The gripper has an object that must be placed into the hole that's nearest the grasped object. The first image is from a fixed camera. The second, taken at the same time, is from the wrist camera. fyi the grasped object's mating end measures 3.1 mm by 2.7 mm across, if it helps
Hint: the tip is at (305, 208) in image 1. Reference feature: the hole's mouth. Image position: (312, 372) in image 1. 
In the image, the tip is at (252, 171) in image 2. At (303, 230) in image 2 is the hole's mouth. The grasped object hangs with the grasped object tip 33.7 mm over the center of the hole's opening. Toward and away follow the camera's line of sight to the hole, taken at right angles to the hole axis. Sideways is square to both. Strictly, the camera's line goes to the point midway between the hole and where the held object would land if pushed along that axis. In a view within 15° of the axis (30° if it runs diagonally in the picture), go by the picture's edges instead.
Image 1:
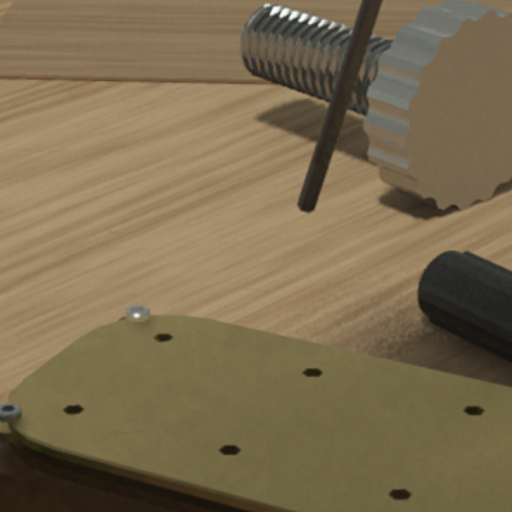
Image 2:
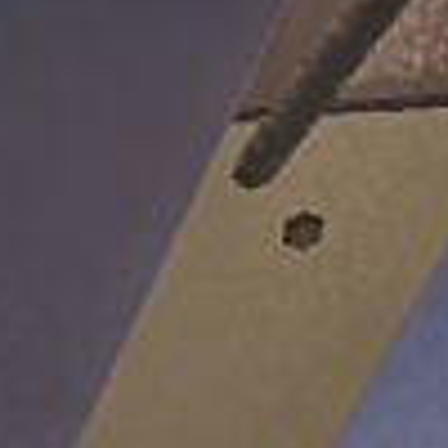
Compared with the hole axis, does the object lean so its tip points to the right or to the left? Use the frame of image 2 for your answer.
left
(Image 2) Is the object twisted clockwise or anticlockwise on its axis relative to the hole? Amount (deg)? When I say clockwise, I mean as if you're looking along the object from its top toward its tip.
Hard to tell from this view: somewhere between 16° clockwise and 17° anticlockwise. I'd look again from closer, or from another side.
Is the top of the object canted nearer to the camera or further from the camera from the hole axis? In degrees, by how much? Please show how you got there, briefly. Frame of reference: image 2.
Tip at (252, 171)
30 mm back along its center line: (333, 62)
If it were straight, that would be at (175, 28)
The difference has a component of 87.1 px nearer to the camera
At about 13.59 px/mm, that's 87.1 / 13.59 = 6.4 mm
Its top leans asin(6.4 / 30) = 12° that way, so its tip points further from the camera
=> nearer, 12°
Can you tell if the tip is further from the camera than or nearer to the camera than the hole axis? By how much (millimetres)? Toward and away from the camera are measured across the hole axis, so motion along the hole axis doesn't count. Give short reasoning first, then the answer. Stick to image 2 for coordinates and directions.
Image 2: tip at (252, 171), hole at (303, 230)
Image 1: tip at (305, 208), hole at (312, 372)
Let g be the gap along the axis, d the offset away from image 2's camera, and s the offset to the right in image 2
s ≈ -1.3 mm
In image 2 it looks 5.9 mm out along the axis: 0.34 g + 0.94 d + 0.01 s = 5.9
In image 1 it looks 27.2 mm out along the axis: 0.89 g + 0.46 d = 27.2
Solving: g = 33.6 mm, d = -5.9 mm
=> nearer, 5.9 mm
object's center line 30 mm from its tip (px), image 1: (353, 57)
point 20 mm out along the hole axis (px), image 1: (313, 268)
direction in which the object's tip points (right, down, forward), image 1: [-0.21, 0.77, 0.61]
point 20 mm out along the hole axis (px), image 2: (266, 158)
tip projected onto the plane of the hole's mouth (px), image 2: (316, 292)
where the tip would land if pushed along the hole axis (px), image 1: (304, 388)
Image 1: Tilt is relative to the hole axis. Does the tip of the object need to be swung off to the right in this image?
Yes.
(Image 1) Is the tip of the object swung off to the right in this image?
No.
